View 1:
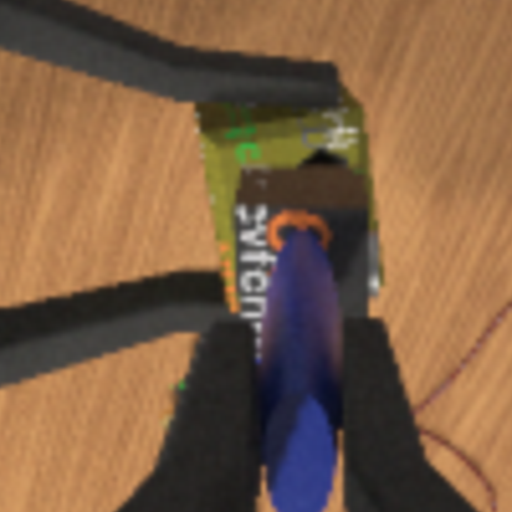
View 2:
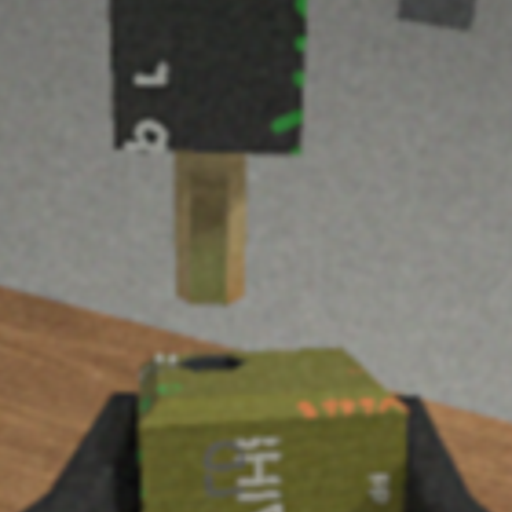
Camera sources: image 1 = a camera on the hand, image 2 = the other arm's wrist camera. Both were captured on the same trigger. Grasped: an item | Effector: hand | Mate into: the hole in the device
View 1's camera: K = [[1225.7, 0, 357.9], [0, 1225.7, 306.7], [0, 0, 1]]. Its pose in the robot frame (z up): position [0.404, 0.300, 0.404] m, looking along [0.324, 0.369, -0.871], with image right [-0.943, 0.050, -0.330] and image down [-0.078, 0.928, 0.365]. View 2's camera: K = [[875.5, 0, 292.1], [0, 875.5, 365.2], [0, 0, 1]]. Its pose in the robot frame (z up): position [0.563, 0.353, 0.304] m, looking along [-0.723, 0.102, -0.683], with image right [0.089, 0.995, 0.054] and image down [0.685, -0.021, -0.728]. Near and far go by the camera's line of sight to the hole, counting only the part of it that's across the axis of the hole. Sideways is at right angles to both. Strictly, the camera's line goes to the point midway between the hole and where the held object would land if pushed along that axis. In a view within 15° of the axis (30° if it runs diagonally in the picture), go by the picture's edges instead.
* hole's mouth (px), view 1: (323, 177)
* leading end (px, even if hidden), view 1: (304, 195)
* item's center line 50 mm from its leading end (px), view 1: (301, 323)
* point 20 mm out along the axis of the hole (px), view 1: (342, 210)
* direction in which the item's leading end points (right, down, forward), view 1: [-0.03, -0.39, 0.92]
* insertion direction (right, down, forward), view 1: [-0.17, -0.34, 0.92]
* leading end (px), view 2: (210, 297)
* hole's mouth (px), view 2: (212, 363)
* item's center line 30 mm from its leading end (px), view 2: (211, 46)
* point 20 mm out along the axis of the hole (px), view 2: (207, 213)
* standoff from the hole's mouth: 10 mm
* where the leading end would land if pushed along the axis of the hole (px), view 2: (212, 371)
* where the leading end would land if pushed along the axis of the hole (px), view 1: (297, 179)

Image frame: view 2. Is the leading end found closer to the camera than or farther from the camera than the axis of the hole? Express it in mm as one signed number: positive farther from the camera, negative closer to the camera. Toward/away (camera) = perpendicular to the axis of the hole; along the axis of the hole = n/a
-4

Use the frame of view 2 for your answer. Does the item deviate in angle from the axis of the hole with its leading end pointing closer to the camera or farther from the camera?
farther

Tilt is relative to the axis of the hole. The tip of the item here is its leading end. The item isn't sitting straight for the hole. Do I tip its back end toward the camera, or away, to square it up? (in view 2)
Away

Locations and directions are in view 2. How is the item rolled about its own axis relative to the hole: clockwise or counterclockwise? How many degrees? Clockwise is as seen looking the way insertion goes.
clockwise, 7°

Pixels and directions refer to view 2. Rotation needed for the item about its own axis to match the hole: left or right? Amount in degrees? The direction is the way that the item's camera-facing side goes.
right, 7°

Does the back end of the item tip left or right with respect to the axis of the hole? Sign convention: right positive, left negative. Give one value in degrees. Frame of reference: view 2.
2
